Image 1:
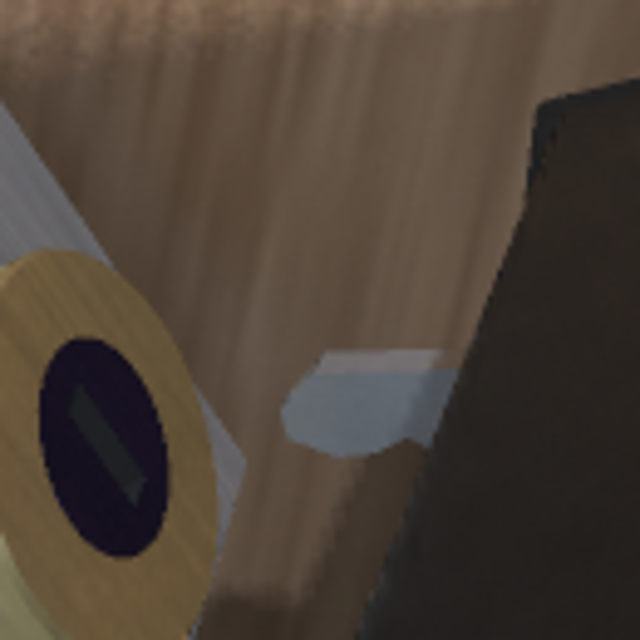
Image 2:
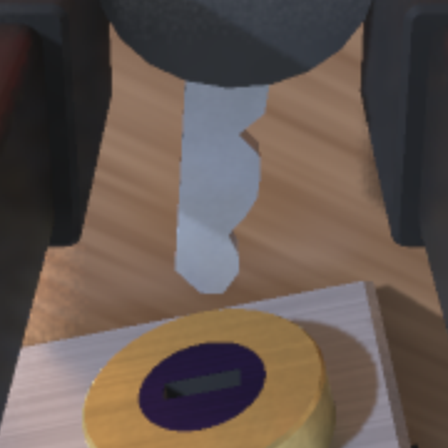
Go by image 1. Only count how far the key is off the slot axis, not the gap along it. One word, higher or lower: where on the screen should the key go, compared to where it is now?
higher

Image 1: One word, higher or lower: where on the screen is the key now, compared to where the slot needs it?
lower

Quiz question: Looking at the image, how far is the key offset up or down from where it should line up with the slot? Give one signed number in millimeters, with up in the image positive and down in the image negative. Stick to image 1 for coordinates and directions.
-3 mm

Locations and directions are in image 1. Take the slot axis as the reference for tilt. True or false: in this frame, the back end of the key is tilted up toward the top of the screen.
False

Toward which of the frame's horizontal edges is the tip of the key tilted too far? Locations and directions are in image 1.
Toward the top edge

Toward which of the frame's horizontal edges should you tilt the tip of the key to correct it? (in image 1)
Toward the bottom edge

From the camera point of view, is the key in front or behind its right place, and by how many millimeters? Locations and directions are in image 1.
Behind, 2 mm
